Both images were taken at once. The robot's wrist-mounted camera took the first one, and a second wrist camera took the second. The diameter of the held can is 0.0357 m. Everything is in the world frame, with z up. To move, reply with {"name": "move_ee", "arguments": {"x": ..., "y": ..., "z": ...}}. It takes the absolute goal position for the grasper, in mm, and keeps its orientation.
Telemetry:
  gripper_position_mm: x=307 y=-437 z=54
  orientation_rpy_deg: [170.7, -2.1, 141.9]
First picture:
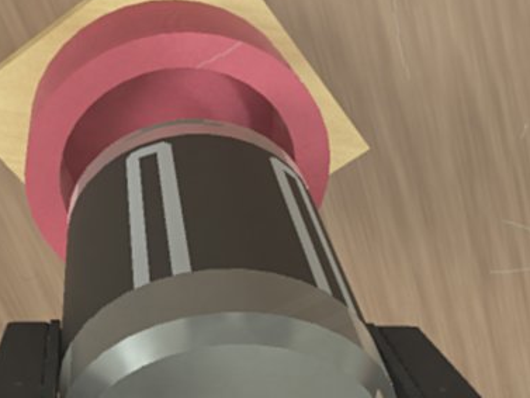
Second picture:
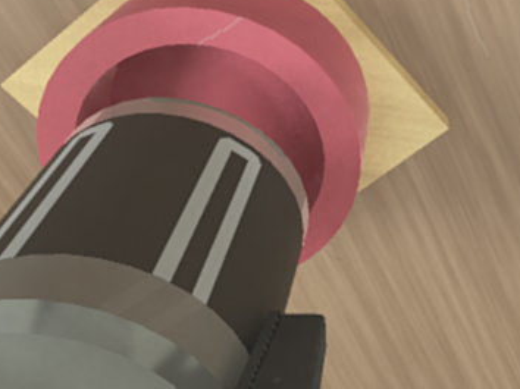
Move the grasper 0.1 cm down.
{"name": "move_ee", "arguments": {"x": 307, "y": -437, "z": 53}}

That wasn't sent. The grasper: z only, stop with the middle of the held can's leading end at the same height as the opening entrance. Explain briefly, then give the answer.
Now at x=307 y=-437 z=54
Move by x=0 y=0 z=-8
x: 307 + 0 = 307
y: -437 + 0 = -437
z: 54 - 8 = 46
Answer: {"name": "move_ee", "arguments": {"x": 307, "y": -437, "z": 46}}
